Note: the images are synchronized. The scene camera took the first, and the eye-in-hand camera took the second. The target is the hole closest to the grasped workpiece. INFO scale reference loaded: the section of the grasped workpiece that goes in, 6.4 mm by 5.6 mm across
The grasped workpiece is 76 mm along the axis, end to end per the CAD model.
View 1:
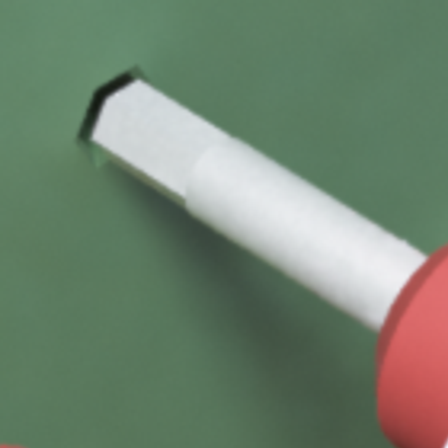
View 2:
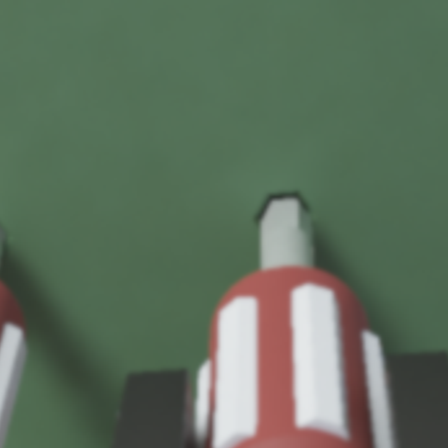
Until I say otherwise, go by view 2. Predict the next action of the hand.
It's lined up and straight, so push it straight in.
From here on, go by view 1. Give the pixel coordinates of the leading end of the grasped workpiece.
(119, 117)
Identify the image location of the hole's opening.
(116, 116)
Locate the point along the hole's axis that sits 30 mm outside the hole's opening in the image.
(415, 306)
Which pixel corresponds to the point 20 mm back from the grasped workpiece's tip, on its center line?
(316, 241)
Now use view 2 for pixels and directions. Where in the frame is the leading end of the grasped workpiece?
(286, 218)
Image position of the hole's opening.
(285, 217)
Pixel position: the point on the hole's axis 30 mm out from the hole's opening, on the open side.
(287, 318)
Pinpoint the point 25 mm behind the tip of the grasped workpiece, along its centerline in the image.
(288, 300)
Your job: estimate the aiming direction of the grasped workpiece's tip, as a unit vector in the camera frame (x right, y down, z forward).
[0.04, -0.38, 0.92]
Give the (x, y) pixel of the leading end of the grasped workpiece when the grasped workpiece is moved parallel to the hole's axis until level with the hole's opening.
(286, 217)
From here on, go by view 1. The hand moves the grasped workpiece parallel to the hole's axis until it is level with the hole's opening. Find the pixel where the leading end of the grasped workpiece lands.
(118, 116)
